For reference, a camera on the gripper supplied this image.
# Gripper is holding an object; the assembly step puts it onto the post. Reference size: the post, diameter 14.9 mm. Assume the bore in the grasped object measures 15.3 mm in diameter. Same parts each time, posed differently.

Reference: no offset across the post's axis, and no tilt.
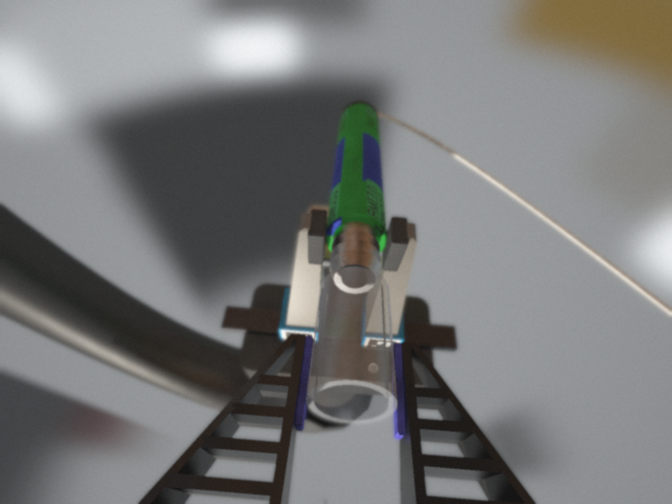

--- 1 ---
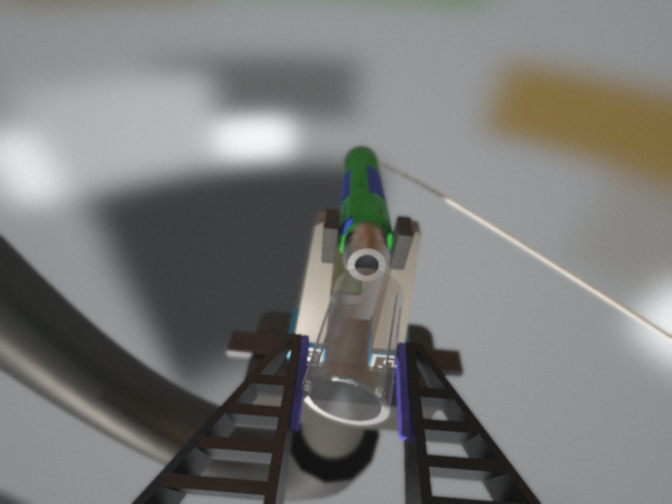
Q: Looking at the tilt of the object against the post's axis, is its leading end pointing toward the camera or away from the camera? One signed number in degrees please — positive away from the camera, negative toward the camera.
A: -10.1

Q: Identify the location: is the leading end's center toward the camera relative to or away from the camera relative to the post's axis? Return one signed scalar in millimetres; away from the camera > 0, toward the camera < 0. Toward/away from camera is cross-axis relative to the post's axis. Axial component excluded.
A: 0

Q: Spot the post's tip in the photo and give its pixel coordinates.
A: (366, 265)

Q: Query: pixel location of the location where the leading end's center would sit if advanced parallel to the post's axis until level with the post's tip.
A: (367, 265)

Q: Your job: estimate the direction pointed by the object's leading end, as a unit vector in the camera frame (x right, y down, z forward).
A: [0.23, -0.62, 0.75]

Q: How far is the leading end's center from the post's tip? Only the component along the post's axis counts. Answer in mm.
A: 14 mm

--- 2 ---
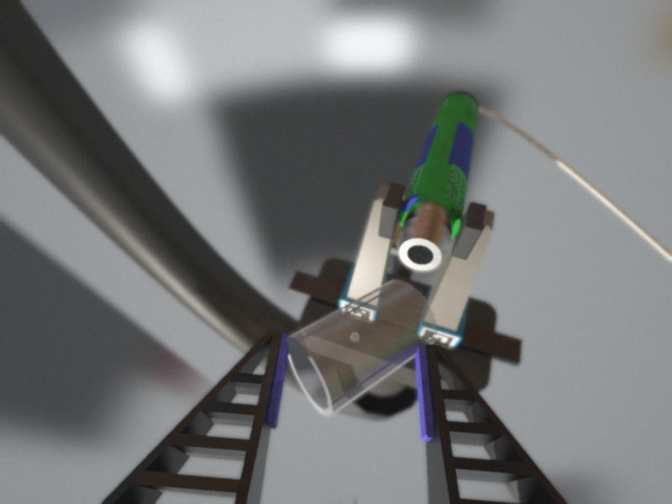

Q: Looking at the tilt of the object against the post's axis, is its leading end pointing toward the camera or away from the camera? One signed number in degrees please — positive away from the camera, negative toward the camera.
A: 1.7

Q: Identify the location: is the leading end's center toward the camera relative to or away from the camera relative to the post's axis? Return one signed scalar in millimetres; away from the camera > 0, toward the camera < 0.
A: 5

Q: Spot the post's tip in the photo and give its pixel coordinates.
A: (420, 255)

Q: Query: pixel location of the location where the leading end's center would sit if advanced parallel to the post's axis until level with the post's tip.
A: (420, 269)

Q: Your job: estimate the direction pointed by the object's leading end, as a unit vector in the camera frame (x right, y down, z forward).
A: [0.81, -0.35, 0.47]

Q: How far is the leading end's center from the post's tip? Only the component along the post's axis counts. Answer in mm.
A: 17 mm
